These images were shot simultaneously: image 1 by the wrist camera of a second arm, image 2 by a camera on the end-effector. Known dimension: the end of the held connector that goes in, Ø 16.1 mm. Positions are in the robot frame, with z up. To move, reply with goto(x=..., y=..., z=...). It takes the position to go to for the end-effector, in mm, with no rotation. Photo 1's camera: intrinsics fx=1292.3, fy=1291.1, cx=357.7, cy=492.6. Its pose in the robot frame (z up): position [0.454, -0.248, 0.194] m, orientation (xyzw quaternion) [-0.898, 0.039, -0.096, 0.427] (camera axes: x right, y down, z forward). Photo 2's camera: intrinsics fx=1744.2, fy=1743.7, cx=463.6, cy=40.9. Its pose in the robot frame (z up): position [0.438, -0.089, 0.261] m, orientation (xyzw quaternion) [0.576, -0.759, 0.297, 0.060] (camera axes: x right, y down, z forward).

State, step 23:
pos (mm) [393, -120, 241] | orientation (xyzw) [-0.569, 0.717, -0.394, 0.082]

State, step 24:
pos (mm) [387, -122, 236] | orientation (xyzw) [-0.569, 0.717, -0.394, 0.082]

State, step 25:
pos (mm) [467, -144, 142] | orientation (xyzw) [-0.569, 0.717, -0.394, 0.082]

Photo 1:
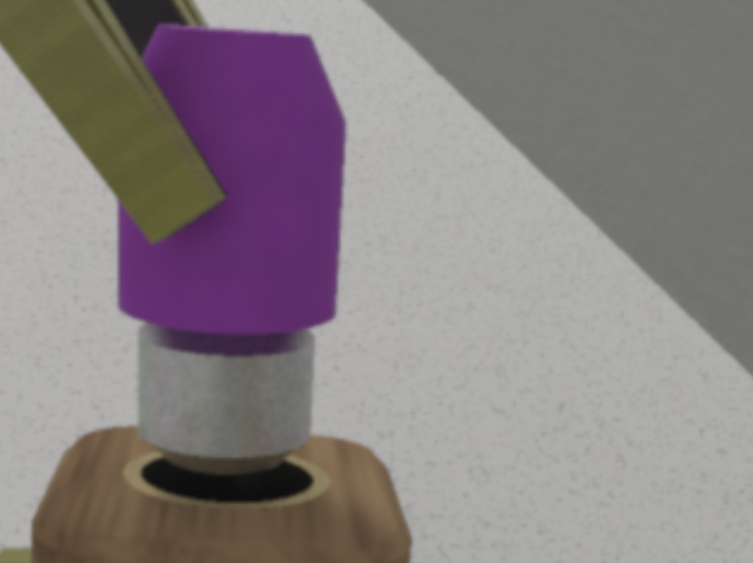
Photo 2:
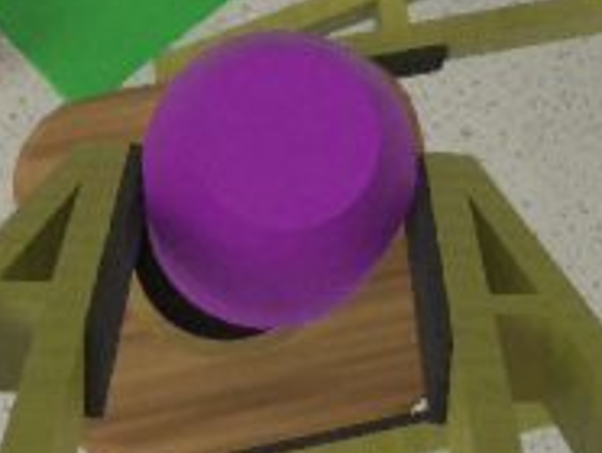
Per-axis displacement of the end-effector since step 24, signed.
[80, -22, -94]

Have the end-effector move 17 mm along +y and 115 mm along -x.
goto(x=352, y=-127, z=142)

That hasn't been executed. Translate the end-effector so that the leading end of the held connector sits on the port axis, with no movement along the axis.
goto(x=468, y=-141, z=141)
